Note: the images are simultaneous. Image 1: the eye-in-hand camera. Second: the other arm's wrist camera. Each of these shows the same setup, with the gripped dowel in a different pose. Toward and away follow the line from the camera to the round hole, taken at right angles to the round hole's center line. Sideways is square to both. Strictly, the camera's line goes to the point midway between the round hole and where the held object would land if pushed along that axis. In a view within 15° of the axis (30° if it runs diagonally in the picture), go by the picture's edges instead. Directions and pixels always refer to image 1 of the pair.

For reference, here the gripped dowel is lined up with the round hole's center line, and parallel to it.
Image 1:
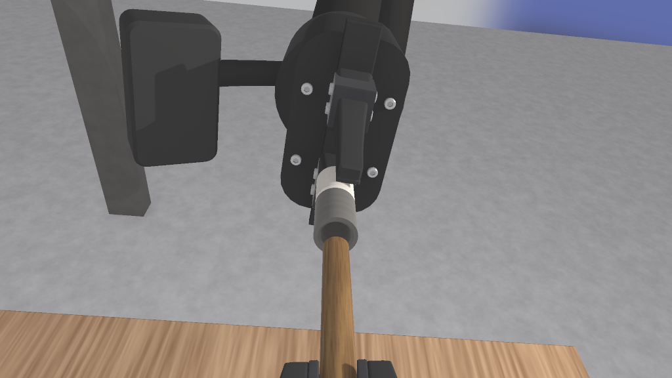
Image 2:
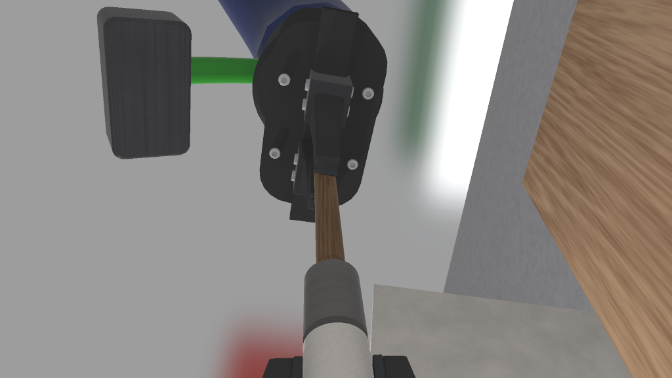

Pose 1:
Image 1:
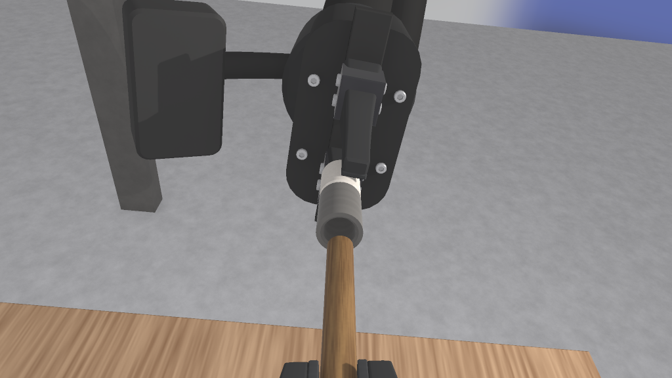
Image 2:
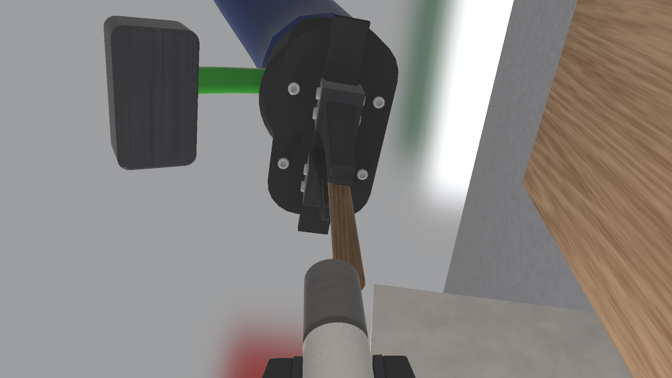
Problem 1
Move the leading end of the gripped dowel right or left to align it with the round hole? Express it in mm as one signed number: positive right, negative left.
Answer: -0.3
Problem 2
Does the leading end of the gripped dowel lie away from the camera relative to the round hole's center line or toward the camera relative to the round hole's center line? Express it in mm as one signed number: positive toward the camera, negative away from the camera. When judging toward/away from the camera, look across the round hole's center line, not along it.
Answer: -4.4
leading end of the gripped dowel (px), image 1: (340, 246)
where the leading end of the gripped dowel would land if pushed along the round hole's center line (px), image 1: (340, 246)
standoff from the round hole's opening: 0.2 mm

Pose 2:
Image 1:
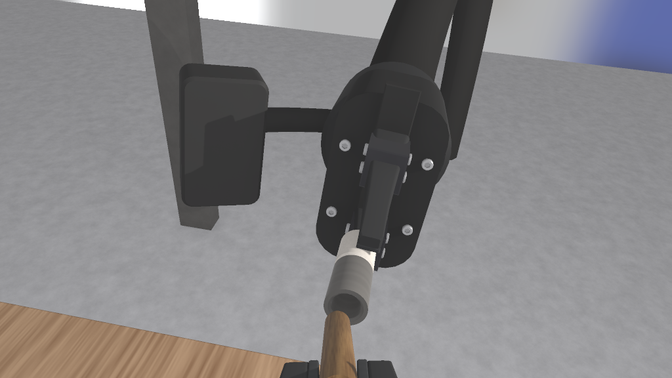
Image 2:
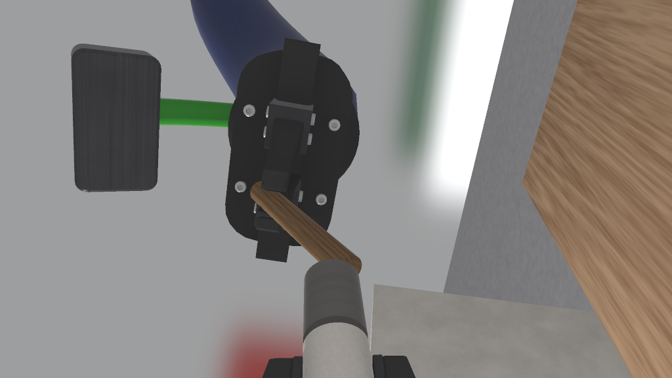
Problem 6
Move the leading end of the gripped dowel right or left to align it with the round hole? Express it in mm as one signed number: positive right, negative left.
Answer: 1.3
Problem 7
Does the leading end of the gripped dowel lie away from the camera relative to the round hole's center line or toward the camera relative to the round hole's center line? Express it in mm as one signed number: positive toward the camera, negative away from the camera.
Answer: -4.3
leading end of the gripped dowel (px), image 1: (337, 323)
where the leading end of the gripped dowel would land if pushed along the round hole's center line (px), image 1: (338, 318)
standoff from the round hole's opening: 2.4 mm

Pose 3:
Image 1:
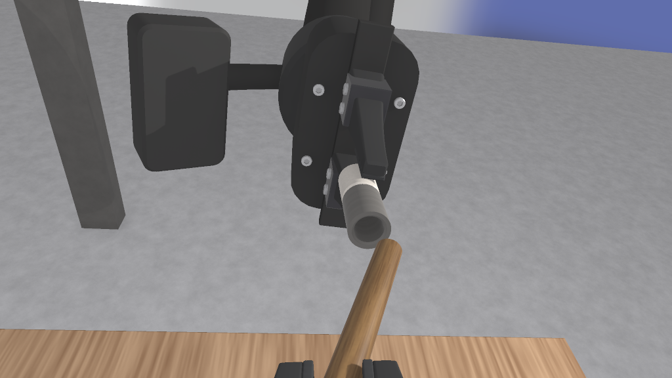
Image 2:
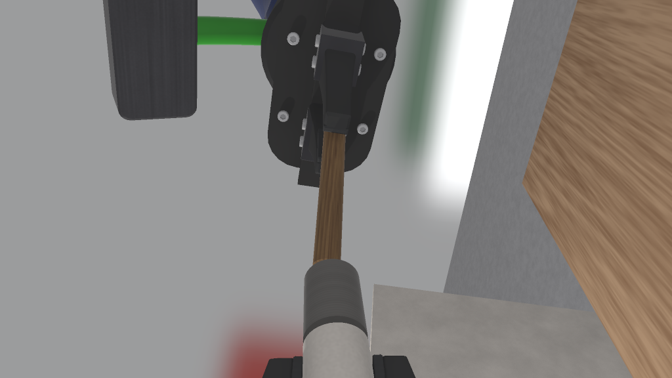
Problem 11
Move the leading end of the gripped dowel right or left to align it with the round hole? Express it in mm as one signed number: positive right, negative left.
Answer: -3.8
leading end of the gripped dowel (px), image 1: (388, 249)
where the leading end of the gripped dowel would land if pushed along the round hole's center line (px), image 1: (382, 229)
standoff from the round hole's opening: 10.5 mm

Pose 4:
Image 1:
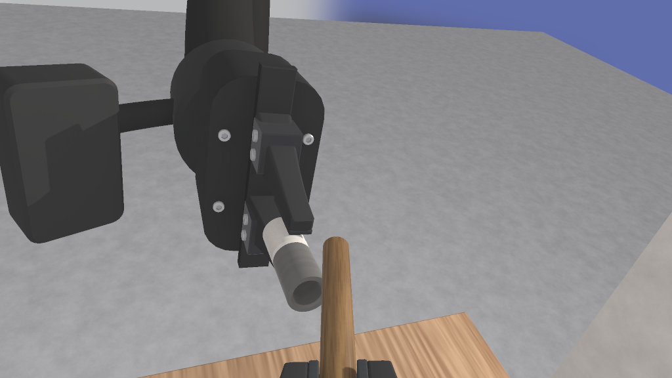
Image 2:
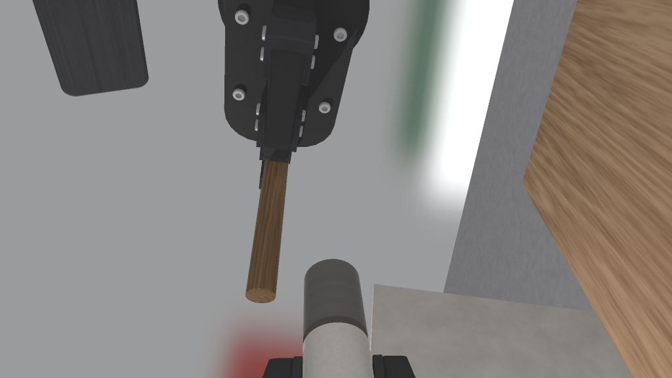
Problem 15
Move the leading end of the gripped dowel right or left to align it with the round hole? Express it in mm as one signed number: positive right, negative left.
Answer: -13.1
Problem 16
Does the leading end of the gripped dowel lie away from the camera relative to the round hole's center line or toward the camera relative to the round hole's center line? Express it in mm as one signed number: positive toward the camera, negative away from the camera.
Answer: 12.3
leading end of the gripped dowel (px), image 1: (335, 247)
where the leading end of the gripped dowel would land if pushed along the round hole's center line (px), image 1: (333, 244)
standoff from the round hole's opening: 1.6 mm

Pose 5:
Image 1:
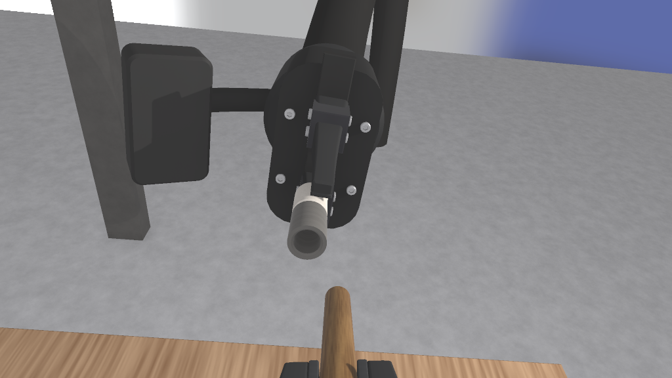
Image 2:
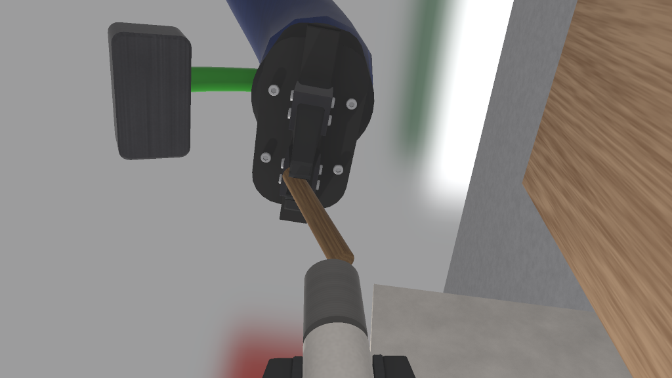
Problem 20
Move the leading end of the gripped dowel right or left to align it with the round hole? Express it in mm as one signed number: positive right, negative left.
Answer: -9.9
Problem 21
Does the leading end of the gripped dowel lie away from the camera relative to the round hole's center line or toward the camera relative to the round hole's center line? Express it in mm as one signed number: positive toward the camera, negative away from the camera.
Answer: -5.2
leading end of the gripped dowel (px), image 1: (337, 298)
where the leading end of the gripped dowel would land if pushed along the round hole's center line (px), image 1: (336, 257)
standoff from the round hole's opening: 21.2 mm
